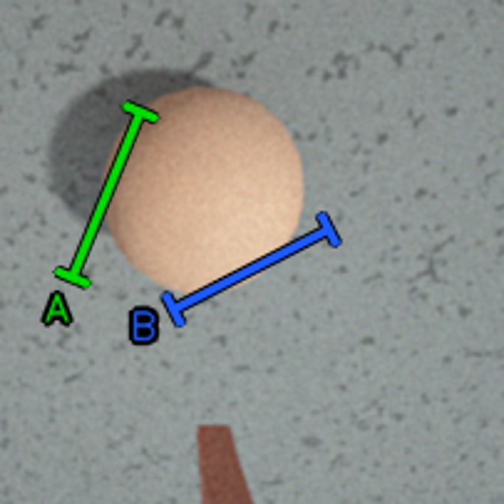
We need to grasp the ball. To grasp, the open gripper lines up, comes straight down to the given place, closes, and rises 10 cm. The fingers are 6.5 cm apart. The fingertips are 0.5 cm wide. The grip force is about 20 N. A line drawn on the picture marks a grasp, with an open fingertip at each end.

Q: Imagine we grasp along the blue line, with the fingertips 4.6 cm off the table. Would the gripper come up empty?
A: Yes
